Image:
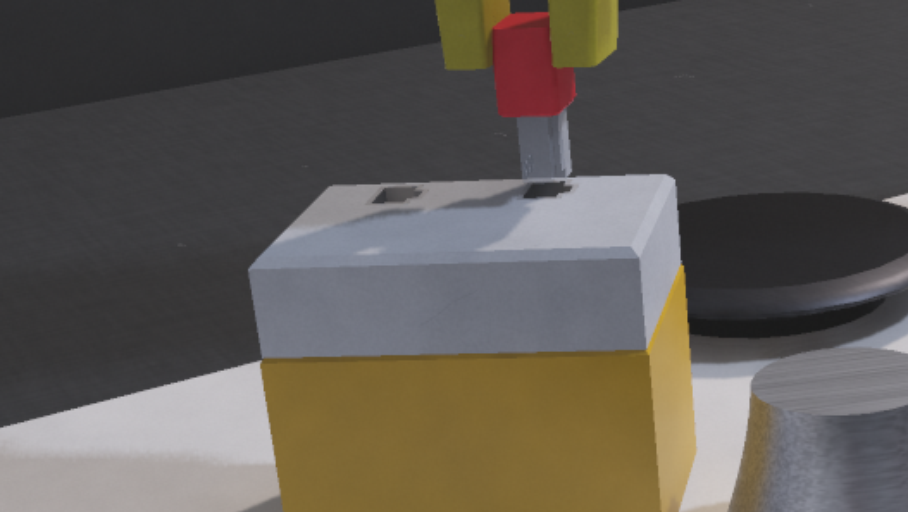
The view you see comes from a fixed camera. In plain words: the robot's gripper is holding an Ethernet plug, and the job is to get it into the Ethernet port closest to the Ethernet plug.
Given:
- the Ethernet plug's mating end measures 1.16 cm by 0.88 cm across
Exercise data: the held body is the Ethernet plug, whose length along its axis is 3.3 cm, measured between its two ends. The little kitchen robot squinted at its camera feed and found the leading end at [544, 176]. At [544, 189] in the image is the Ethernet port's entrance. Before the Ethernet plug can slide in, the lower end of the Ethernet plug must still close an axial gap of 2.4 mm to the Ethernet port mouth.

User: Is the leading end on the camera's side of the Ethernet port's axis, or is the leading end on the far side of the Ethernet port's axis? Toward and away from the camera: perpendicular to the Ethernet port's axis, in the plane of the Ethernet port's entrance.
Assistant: far side

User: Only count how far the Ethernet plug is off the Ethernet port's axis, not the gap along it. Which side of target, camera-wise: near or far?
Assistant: Far.

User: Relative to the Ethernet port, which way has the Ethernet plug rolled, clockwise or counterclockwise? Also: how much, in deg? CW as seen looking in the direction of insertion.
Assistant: clockwise, 4 deg
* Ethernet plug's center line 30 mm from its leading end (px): [531, 36]
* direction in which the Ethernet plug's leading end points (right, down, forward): [0.07, 0.91, 0.41]
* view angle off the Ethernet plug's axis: 75 deg
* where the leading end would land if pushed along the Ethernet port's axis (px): [545, 187]
